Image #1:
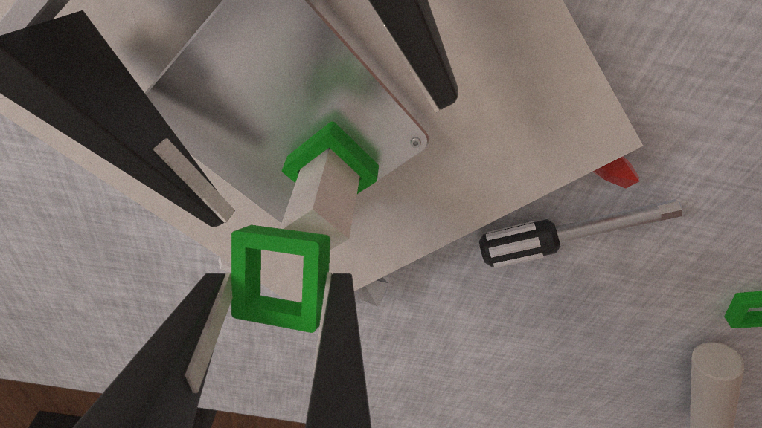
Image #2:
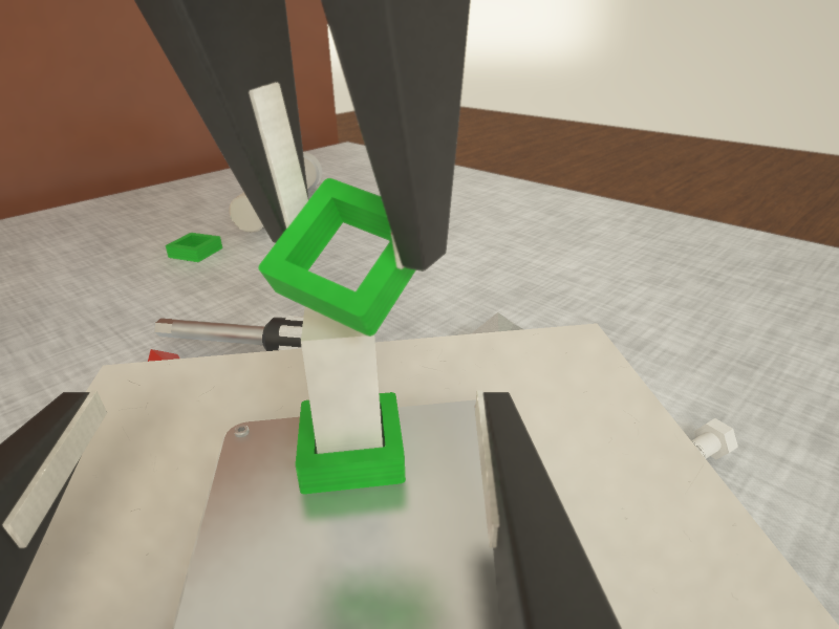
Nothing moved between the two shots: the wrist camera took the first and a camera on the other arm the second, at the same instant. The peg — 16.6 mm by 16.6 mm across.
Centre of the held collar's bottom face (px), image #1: (287, 272)
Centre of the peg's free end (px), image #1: (313, 235)
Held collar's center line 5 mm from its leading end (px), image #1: (280, 277)
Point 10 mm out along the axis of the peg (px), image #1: (307, 258)
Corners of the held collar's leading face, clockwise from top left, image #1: (248, 224), (331, 235), (327, 320), (247, 306)
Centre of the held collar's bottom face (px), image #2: (354, 265)
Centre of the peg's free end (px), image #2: (338, 320)
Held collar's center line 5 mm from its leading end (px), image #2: (348, 253)
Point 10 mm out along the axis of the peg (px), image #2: (333, 282)
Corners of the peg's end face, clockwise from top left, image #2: (304, 306), (371, 301), (374, 335), (300, 341)
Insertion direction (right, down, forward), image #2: [0.02, 0.87, 0.49]
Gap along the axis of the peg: 0.0150 m
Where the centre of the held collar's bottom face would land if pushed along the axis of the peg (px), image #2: (359, 323)
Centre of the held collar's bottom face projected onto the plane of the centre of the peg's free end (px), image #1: (297, 237)
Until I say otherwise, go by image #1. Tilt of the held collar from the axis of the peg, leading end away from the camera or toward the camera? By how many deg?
Away, 27°
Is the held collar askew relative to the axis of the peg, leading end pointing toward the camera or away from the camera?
Away
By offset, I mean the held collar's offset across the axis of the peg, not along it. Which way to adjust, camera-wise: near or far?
Near.
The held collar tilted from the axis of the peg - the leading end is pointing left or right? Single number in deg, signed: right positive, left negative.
19
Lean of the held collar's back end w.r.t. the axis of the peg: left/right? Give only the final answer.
Left
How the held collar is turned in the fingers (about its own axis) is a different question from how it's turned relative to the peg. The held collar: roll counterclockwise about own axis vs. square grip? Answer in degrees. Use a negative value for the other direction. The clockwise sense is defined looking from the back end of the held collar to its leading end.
-4
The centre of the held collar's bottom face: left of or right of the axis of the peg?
Left
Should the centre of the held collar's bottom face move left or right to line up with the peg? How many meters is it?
Right, 0.0048 m
